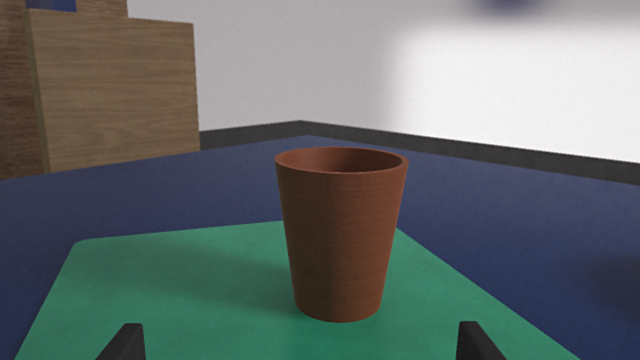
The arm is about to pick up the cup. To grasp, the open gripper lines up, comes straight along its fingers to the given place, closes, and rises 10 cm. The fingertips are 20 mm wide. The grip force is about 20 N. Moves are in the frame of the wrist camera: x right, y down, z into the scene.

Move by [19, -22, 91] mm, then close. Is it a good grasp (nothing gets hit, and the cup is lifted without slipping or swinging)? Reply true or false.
false

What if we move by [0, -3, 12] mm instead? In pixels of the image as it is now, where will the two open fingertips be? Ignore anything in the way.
[159, 330] and [445, 328]

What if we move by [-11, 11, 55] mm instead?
[168, 329] and [392, 328]

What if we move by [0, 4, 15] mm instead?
[162, 348] and [443, 346]

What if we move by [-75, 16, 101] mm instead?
[79, 309] and [260, 308]

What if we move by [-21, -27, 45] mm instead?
[137, 242] and [372, 242]

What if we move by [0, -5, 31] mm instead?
[177, 308] and [431, 306]

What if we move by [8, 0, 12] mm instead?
[182, 338] and [468, 336]
